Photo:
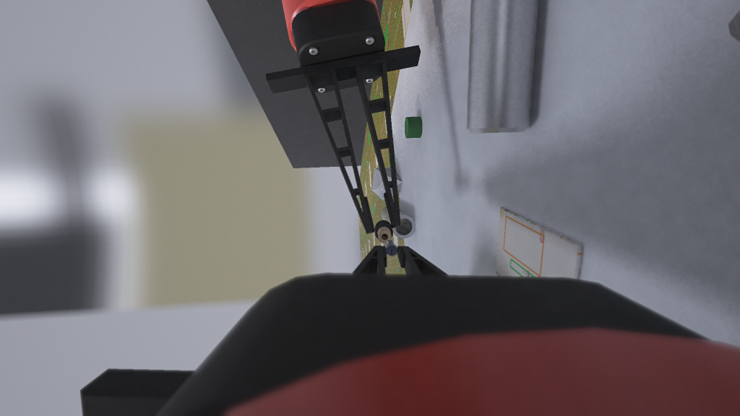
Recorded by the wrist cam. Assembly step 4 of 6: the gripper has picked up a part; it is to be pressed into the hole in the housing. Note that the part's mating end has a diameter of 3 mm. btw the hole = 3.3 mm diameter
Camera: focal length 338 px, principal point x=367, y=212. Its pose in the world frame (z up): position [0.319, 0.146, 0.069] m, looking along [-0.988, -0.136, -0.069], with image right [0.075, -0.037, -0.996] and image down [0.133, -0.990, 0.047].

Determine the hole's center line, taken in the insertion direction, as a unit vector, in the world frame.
[-1.00, 0.00, -0.09]
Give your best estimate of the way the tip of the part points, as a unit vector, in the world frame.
[-1.00, -0.01, -0.09]
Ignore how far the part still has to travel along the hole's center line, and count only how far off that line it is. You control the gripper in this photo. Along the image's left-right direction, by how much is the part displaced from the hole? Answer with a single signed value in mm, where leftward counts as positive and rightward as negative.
-2.3 mm
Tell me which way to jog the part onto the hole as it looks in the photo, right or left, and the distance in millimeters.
Left, 2.3 millimeters
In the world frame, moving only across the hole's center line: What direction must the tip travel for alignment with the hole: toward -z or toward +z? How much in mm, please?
2.2 mm +z
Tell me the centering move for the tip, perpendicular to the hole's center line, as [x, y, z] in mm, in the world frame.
[-0.2, 1.6, 2.2]
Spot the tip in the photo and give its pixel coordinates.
x=389, y=242
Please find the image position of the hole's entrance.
x=384, y=236
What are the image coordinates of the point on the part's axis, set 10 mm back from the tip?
x=390, y=247
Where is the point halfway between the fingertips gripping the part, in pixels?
x=391, y=250
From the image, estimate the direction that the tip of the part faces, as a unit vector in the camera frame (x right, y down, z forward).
[0.01, -0.13, 0.99]
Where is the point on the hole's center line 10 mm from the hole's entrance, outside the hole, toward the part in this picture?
x=385, y=241
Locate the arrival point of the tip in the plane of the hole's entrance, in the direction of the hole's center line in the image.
x=389, y=239
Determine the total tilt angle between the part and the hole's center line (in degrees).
0
